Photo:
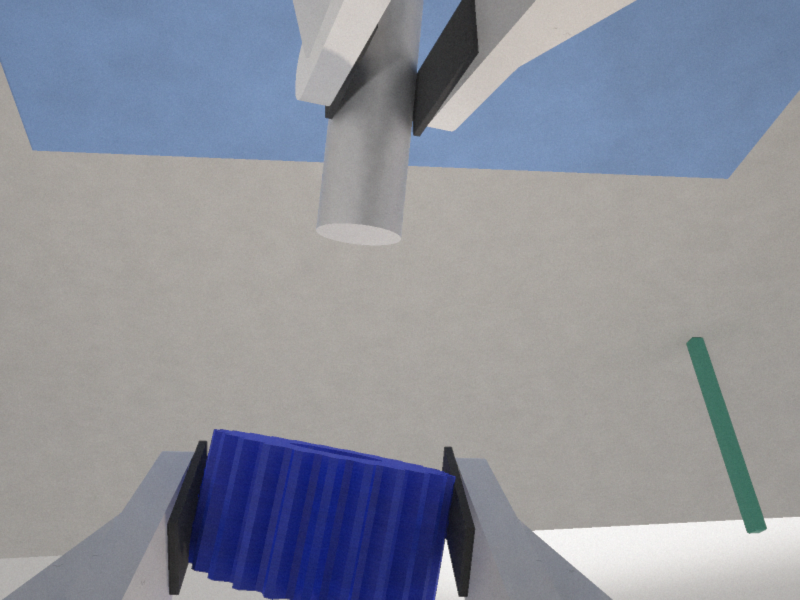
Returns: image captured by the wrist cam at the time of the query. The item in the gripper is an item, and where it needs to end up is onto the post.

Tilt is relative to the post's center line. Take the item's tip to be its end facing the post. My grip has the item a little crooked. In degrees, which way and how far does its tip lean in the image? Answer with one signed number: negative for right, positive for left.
-6°
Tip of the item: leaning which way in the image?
Right
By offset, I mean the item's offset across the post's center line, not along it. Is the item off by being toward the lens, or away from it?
Toward the lens, 1.8 mm.
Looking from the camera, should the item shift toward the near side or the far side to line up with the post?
Far side
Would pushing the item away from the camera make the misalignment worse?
No
